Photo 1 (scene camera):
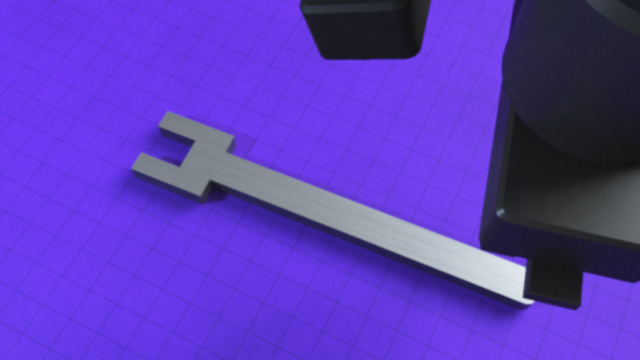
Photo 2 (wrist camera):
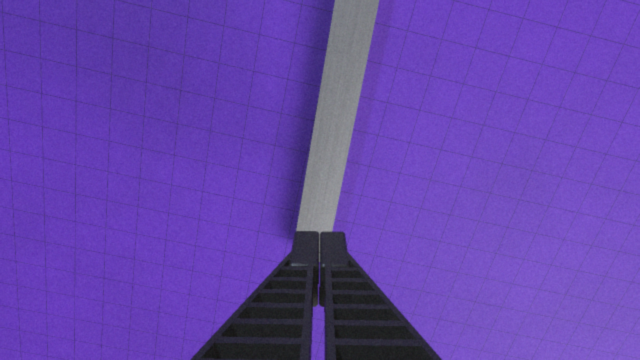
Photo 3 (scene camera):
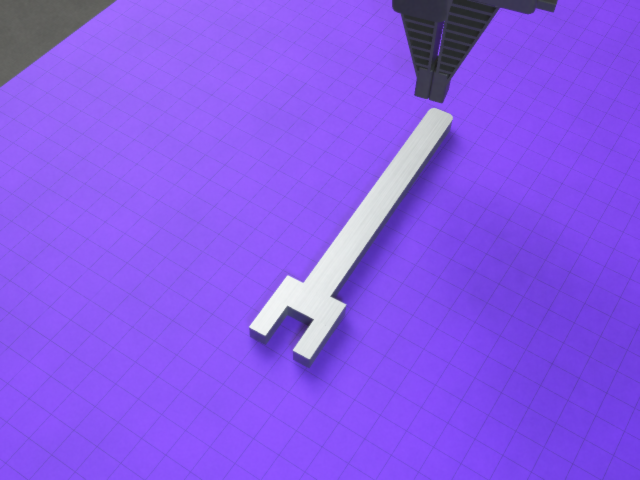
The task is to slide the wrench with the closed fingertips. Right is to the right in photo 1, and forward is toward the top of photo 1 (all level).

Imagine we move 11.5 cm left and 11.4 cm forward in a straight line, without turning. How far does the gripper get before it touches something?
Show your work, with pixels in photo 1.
Path of the gripper's tip: [500, 234] to [263, 40]
Height above the table: 5.4 cm to 5.4 cm
Nothing is in the way.
Answer: All the way
